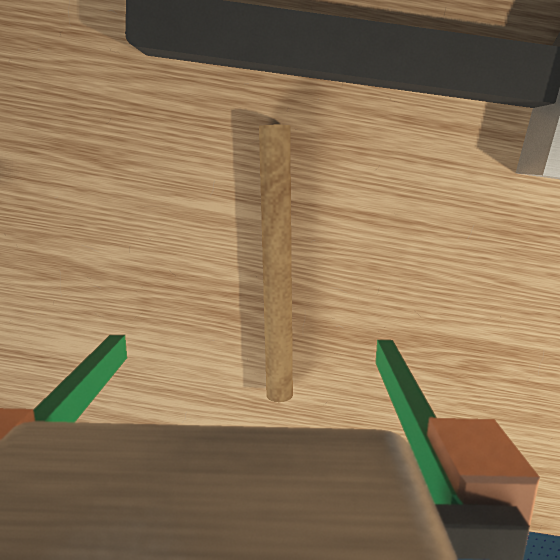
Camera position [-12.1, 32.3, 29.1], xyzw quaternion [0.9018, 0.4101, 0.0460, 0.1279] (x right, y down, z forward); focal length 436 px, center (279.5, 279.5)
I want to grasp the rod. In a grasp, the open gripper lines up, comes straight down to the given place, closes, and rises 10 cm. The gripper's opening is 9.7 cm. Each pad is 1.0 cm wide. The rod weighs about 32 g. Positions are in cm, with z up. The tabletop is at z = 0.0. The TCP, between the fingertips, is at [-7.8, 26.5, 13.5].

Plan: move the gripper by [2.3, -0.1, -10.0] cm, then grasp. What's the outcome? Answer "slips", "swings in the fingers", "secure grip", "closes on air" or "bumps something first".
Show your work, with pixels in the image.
Open fingertips: [211, 305] and [367, 308]
Their height above the table: 3.5 cm
Way in: clear.
Between the pads: nothing. They close 1.6 cm short of it.
Answer: closes on air

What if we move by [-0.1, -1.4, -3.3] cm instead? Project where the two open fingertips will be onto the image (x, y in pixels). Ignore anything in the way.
[131, 332] and [337, 336]

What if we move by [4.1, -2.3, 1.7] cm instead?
[147, 475] and [402, 481]

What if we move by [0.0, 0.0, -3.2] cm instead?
[151, 317] and [362, 320]

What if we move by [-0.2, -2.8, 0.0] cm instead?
[76, 383] and [316, 388]

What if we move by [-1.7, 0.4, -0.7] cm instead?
[110, 301] and [354, 305]

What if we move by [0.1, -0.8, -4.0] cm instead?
[147, 323] and [348, 326]

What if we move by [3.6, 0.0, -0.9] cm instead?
[196, 395] and [424, 400]

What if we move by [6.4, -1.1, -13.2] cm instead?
[247, 340] and [383, 343]
